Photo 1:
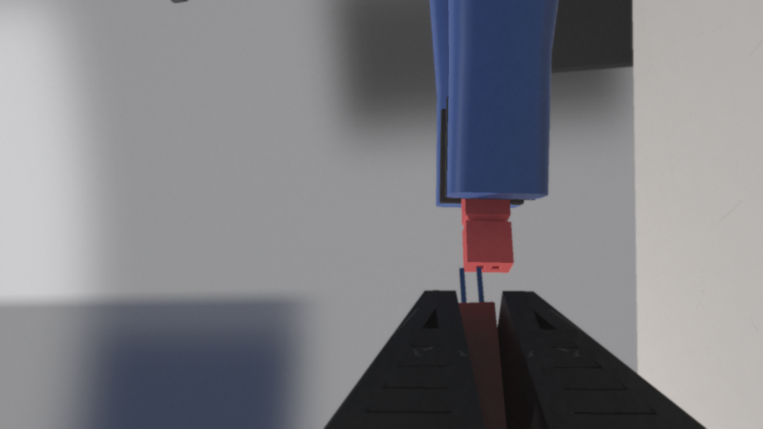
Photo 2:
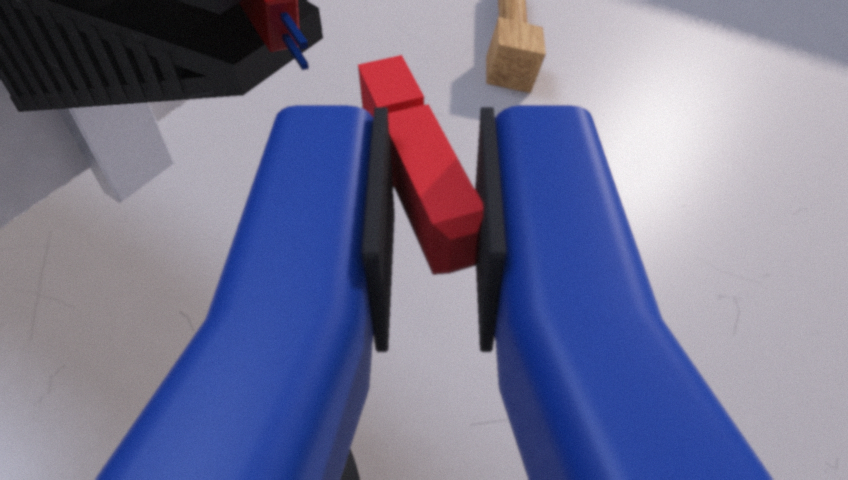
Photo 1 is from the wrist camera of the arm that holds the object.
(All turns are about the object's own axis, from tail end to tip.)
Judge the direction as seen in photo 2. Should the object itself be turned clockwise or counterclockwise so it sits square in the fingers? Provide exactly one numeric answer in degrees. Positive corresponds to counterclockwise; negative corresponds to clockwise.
+6

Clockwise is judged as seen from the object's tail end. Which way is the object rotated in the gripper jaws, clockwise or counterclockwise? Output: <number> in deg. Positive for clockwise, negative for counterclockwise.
-6

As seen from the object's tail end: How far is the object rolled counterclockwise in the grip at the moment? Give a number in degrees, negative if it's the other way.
+6
